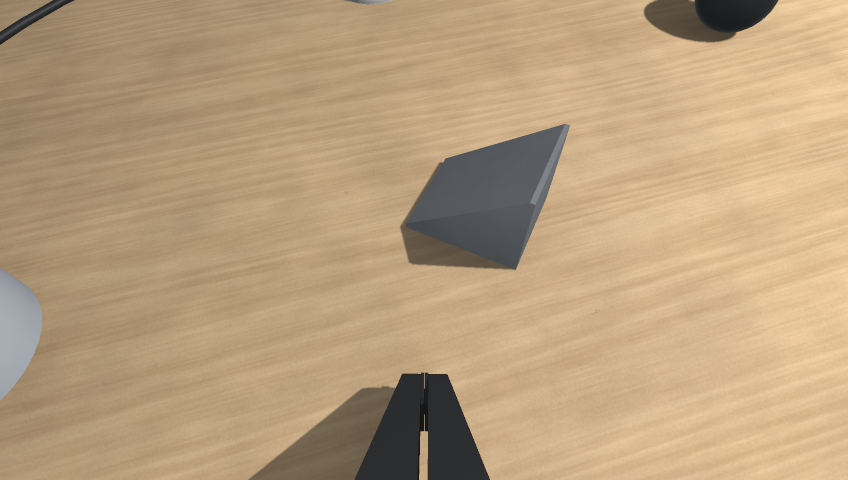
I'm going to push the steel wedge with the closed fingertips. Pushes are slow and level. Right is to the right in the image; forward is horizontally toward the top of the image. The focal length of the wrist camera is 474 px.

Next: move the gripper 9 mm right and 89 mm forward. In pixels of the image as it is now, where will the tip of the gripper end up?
(444, 185)

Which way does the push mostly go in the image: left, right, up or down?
up

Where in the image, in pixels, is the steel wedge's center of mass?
(497, 196)

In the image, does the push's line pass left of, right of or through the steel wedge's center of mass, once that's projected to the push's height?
Left of it

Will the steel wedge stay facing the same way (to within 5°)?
No.

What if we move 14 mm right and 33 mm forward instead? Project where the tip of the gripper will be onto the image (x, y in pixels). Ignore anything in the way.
(462, 298)
